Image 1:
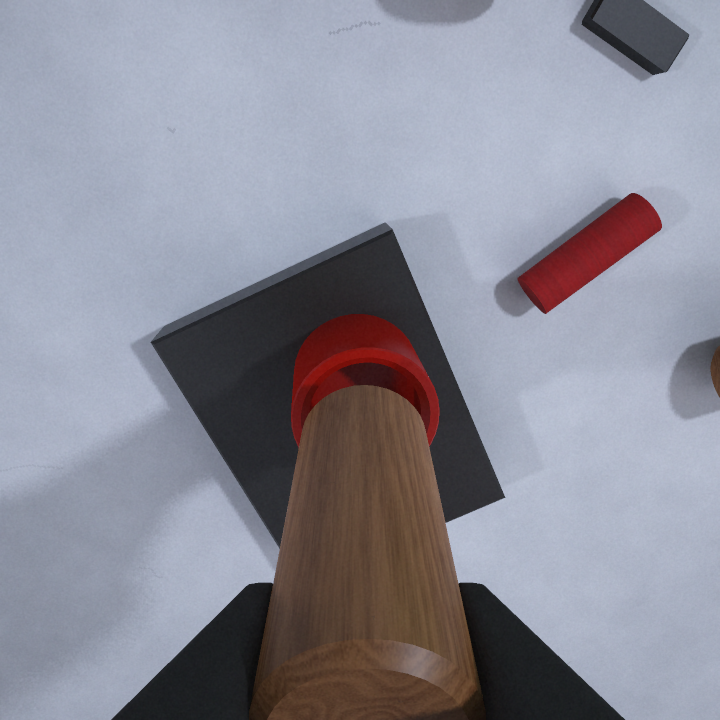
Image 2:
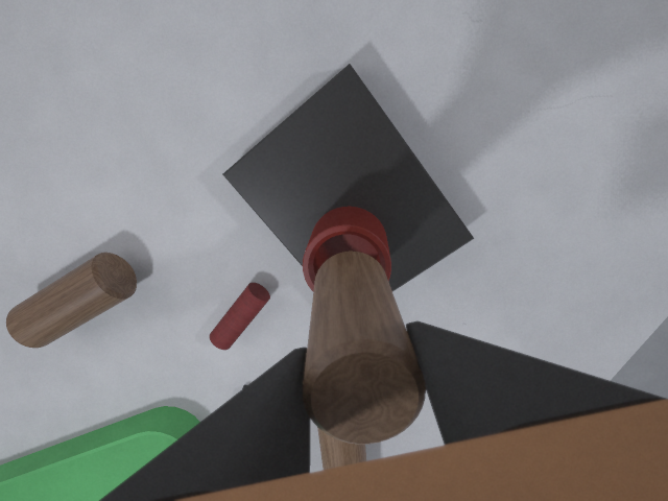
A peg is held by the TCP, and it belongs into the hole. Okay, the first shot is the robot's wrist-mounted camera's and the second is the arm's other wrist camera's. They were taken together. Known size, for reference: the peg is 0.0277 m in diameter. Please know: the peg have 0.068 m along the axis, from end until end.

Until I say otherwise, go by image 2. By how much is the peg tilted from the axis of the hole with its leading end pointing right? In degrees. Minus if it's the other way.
-3.8
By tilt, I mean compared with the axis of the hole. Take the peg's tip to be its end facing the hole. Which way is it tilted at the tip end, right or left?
left
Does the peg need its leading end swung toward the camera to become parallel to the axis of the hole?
yes
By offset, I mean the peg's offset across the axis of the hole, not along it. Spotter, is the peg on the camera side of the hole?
No
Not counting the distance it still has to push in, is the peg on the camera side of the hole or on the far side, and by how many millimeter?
On the far side, 1 mm.
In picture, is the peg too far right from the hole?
Yes
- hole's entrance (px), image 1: (366, 418)
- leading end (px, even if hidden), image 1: (363, 437)
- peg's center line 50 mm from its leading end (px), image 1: (366, 614)
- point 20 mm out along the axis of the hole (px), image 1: (374, 459)
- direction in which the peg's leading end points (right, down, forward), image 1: [0.00, -0.38, 0.92]
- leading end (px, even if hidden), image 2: (350, 284)
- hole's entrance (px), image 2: (346, 268)
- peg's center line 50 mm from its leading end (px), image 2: (359, 354)
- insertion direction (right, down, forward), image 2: [0.07, -0.35, 0.93]
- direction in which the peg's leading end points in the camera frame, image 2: [0.00, -0.29, 0.96]
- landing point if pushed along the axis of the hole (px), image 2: (351, 270)
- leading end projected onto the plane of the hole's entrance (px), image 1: (359, 412)
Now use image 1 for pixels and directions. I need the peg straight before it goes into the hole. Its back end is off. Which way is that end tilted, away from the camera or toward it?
Away from the camera.
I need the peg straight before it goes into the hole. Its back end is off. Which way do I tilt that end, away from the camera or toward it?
Toward the camera.
